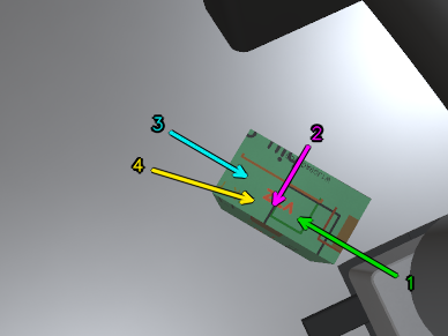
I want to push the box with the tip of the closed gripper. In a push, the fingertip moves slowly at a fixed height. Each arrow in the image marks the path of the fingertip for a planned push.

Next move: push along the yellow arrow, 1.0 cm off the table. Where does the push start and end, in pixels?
From [153, 170] to [251, 200]

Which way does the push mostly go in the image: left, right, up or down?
right

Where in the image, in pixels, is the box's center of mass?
[284, 204]

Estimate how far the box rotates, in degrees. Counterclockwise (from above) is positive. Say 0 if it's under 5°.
0
